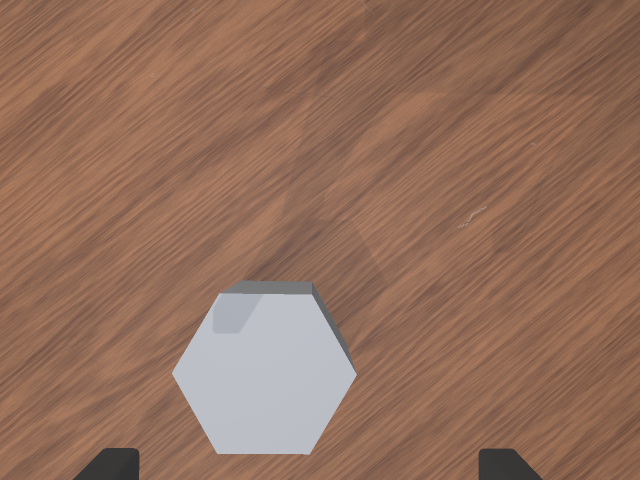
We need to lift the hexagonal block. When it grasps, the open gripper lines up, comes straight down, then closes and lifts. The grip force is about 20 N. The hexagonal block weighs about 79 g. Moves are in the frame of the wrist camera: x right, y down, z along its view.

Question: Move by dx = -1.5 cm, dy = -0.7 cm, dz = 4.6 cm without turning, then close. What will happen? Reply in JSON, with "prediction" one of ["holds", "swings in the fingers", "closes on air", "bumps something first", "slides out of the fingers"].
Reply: {"prediction": "holds"}
